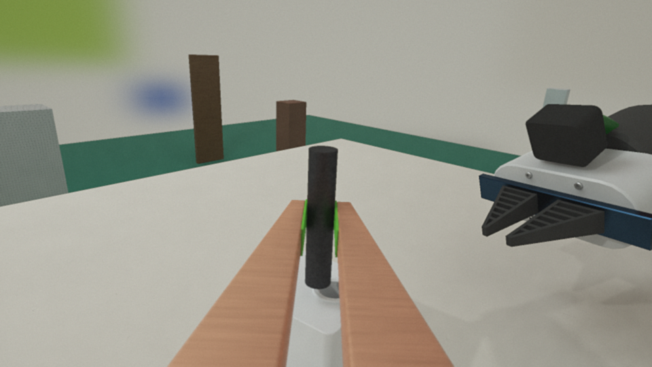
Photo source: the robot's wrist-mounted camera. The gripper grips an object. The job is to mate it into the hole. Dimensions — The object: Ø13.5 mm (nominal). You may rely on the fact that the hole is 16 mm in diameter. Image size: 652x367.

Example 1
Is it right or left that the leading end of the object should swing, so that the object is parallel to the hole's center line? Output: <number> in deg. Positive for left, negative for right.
0

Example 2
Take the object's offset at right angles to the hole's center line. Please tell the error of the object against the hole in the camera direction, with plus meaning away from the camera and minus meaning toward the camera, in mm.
-5.1 mm
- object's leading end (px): [317, 281]
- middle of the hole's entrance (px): [334, 288]
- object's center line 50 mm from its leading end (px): [321, 190]
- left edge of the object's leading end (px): [304, 280]
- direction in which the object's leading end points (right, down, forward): [-0.04, 0.94, 0.33]
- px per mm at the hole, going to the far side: 1.1
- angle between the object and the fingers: 90°
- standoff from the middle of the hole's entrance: 6.9 mm
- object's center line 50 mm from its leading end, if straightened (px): [321, 190]
